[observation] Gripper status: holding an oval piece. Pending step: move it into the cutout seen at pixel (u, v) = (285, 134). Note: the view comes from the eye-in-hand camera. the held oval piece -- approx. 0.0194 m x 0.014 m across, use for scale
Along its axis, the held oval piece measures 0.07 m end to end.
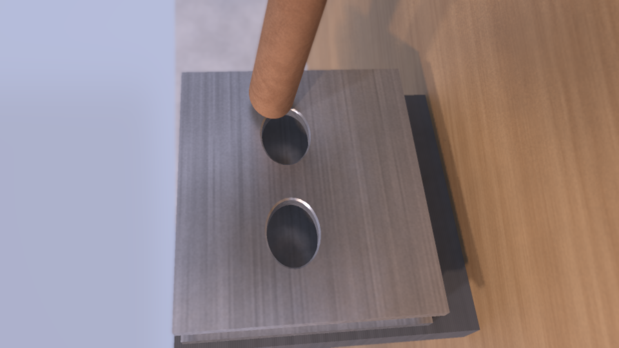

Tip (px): [271, 93]
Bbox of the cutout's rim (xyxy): [261, 107, 309, 163]
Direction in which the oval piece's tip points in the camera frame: [-0.25, 0.53, 0.81]
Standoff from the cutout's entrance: 3.1 mm
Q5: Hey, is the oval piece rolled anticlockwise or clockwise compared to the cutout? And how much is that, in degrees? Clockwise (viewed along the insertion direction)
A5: Clockwise, 5°
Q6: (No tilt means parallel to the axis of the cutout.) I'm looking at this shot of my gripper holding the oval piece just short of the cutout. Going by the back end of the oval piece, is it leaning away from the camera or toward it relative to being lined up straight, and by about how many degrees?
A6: Away from the camera, 6°
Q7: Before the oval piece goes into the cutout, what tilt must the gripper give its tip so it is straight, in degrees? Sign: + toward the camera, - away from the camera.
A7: -6°
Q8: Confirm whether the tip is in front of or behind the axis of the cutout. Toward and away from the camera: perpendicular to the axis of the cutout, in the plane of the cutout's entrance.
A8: Behind
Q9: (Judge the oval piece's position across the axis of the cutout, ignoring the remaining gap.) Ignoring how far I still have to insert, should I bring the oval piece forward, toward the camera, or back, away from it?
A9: I should bring it forward.
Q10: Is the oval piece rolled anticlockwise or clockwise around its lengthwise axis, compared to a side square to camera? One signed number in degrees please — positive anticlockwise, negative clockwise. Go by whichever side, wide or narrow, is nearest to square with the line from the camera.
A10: 10
